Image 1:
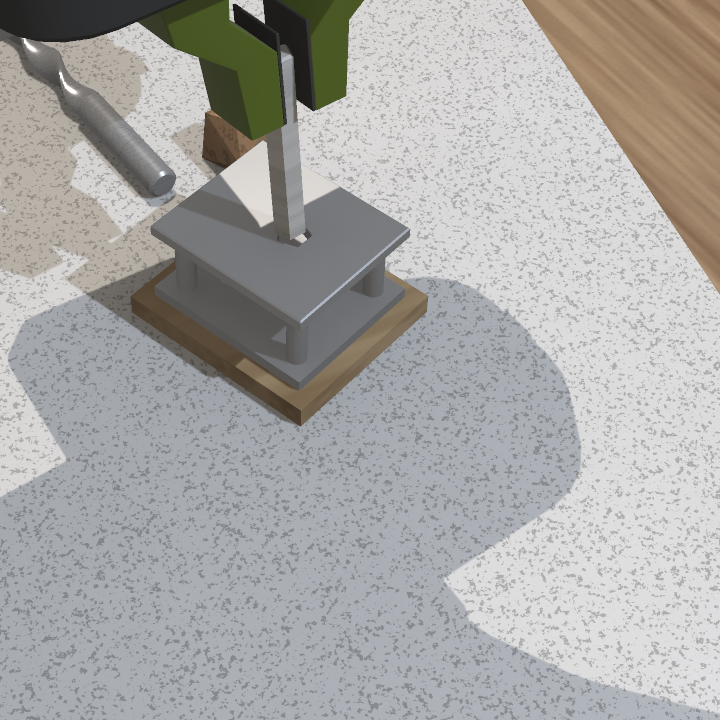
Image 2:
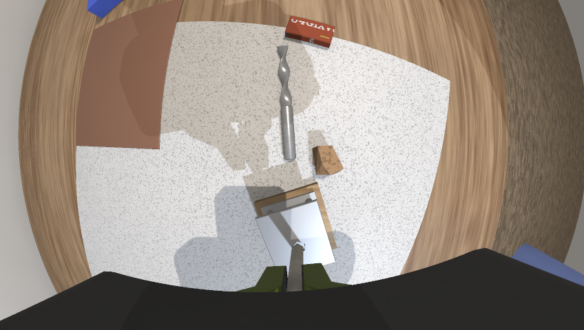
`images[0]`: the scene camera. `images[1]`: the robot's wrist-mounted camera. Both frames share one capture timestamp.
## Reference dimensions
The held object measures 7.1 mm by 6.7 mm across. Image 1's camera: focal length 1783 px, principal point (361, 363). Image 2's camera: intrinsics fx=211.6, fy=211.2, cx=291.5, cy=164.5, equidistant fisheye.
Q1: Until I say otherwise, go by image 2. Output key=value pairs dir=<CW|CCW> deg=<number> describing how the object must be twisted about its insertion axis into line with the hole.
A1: dir=CCW deg=13
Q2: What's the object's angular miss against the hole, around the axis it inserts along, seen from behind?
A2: 13 degrees clockwise
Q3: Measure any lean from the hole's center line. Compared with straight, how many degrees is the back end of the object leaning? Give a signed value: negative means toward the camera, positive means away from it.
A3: -5°
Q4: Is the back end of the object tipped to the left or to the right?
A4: left
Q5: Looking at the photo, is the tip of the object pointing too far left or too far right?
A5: It's pointing too far right.
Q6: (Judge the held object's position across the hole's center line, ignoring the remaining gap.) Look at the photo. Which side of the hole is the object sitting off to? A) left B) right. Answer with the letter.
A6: A
